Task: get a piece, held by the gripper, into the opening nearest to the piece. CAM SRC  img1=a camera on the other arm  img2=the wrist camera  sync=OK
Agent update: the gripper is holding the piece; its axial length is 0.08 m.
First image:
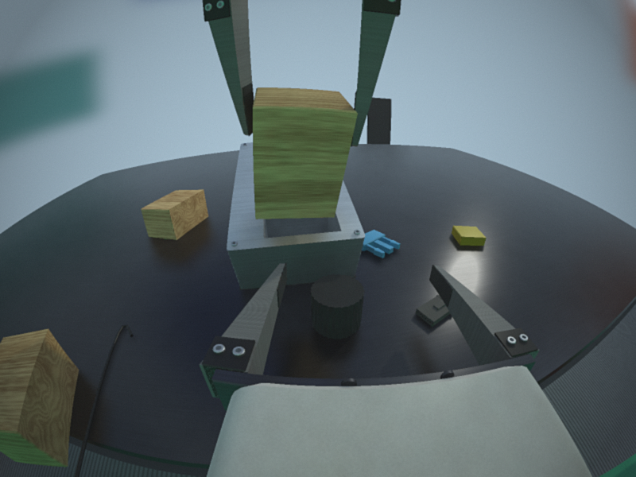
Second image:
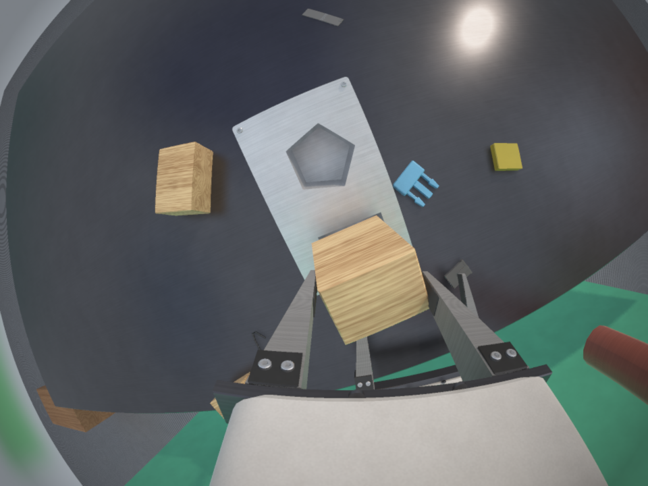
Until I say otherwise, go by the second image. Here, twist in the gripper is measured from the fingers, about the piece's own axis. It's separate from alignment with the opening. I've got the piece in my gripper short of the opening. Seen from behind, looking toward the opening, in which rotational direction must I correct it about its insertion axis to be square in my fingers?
Clockwise
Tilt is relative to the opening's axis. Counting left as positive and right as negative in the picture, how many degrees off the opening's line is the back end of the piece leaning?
-4.9°
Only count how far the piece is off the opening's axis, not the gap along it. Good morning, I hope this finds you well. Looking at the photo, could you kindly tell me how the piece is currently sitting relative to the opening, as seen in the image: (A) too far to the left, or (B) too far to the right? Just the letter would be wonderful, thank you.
A
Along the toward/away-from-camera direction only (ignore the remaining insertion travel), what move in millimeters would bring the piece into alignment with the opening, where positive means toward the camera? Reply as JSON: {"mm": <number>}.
{"mm": -2.7}
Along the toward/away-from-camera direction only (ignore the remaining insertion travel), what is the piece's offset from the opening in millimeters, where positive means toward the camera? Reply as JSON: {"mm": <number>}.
{"mm": 2.7}
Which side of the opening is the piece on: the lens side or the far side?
the lens side
